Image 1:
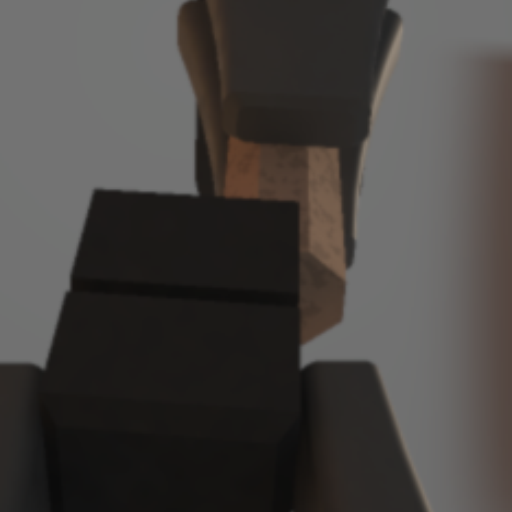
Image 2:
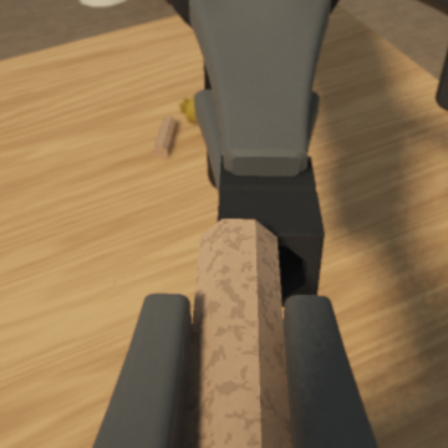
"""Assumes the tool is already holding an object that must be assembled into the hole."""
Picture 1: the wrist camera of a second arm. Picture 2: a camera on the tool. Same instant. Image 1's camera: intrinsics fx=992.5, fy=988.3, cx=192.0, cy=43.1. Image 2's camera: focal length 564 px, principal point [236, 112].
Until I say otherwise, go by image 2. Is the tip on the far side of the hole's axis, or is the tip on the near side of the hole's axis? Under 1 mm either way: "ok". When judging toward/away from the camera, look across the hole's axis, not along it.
Near side
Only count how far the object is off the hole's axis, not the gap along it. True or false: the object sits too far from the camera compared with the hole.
False
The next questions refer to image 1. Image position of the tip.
[280, 298]
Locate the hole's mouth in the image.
[195, 268]
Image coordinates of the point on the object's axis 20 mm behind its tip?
[282, 170]
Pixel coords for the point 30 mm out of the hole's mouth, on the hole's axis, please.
[216, 90]
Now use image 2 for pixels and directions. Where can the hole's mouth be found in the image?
[268, 273]
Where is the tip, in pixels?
[238, 248]
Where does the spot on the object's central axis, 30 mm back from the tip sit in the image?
[236, 433]
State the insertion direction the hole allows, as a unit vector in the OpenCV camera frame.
[0.01, -0.51, 0.86]
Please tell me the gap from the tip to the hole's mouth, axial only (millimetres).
2.3 mm
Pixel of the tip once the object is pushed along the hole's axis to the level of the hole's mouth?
[238, 238]
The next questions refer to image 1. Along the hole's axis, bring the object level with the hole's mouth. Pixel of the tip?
[279, 316]
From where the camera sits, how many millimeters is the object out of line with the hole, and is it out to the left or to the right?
8.1 mm, to the right
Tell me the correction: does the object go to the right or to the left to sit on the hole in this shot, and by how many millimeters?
To the left, 8.1 millimeters
